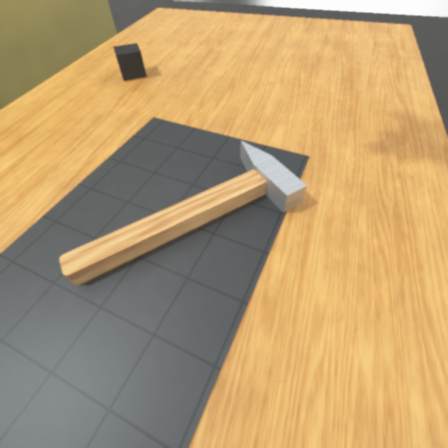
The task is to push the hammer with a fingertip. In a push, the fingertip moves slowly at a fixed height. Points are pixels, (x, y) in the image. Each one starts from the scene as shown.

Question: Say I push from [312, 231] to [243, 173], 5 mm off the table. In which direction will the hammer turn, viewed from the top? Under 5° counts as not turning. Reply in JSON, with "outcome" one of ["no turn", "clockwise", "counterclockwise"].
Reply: {"outcome": "no turn"}

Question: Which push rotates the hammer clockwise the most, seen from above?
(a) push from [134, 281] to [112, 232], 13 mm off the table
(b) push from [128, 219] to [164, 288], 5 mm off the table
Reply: (a)

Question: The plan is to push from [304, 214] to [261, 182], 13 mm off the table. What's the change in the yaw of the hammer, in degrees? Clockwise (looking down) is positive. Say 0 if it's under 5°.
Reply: 0
